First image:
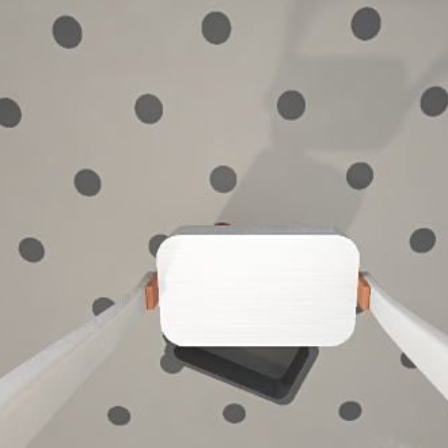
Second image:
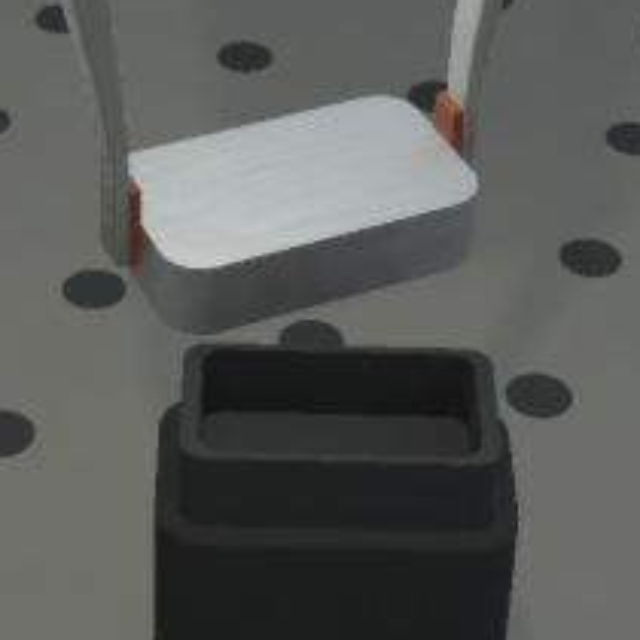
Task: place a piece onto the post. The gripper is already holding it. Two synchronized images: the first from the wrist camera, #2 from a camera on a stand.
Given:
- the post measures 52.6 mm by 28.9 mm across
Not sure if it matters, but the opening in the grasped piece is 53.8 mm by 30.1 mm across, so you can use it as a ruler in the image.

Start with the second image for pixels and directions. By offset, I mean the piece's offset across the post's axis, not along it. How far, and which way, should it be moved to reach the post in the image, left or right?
9.4 mm right

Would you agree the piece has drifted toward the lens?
No

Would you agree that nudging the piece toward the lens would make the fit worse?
No

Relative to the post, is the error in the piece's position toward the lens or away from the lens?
Away from the lens

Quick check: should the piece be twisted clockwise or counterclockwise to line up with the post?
clockwise
